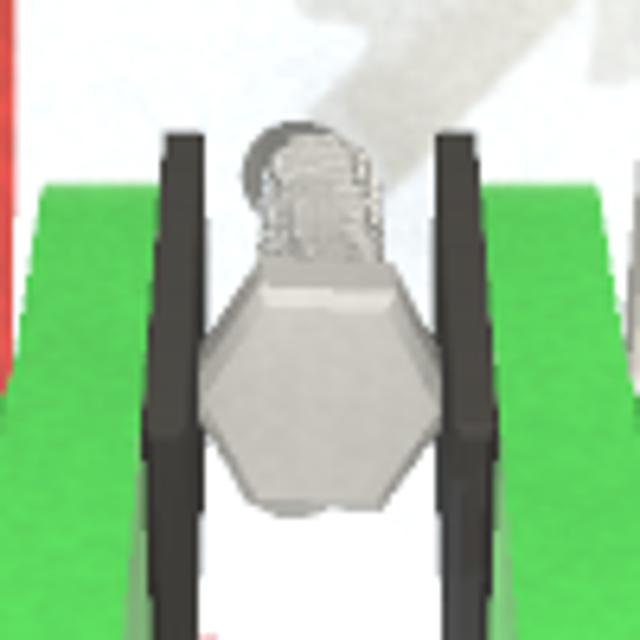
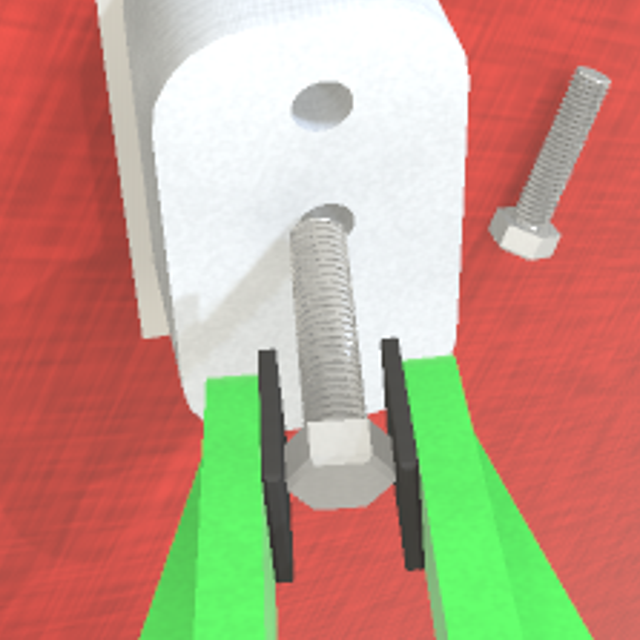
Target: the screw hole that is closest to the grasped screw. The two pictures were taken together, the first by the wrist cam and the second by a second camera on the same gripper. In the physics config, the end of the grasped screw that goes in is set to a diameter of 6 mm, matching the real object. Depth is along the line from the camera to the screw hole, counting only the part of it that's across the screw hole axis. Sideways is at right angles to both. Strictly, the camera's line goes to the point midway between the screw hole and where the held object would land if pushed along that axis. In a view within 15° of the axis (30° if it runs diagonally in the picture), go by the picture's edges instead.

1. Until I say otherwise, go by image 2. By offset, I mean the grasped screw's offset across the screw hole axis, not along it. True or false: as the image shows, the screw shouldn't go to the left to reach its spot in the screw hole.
True

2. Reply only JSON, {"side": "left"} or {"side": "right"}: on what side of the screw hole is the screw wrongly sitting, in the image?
{"side": "left"}

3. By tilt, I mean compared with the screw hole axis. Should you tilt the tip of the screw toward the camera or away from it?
away

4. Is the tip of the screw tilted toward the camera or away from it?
toward

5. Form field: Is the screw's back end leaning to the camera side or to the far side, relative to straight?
The back end leans 4.0° to the far side.

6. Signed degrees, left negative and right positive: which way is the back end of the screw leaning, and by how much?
-10.5°

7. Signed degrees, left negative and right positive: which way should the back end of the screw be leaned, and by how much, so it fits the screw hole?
+10.5°
